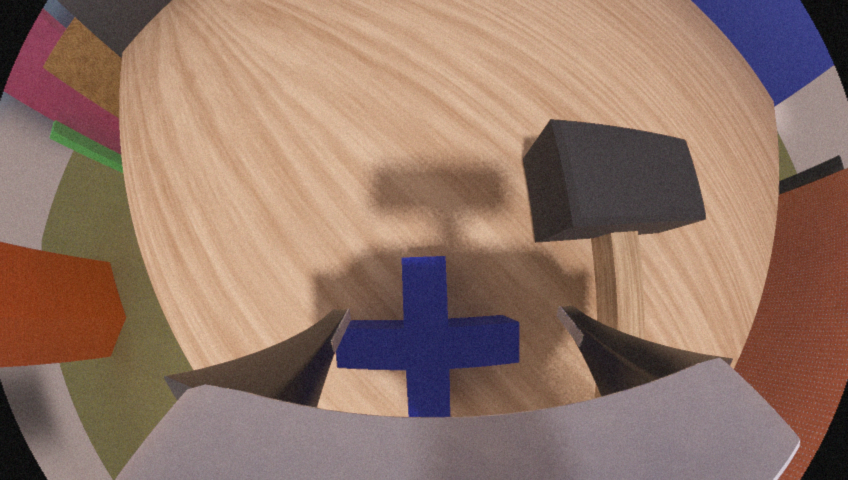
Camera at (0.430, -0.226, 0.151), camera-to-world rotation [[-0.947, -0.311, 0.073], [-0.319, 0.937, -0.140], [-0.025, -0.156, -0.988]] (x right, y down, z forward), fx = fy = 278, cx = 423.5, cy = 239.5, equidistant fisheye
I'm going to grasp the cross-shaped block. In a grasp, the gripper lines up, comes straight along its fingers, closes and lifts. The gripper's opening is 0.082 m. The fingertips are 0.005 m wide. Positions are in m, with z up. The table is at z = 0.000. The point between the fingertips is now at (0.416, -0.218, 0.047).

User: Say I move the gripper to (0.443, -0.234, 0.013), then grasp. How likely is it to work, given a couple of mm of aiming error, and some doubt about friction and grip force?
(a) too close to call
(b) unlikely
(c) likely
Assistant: c
